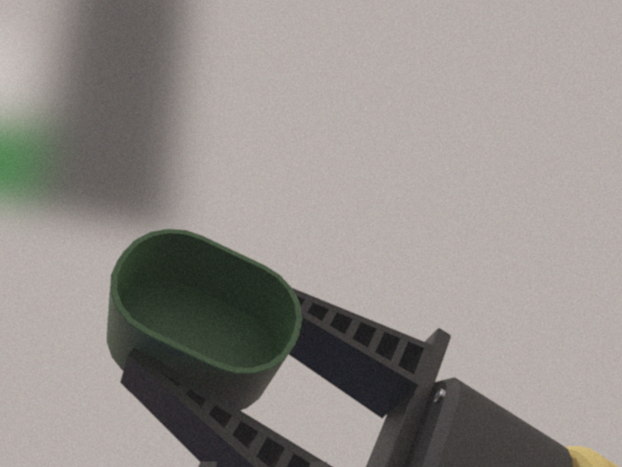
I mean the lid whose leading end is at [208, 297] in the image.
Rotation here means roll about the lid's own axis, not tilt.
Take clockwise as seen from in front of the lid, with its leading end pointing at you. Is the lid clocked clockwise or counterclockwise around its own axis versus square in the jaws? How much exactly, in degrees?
counterclockwise, 8 degrees
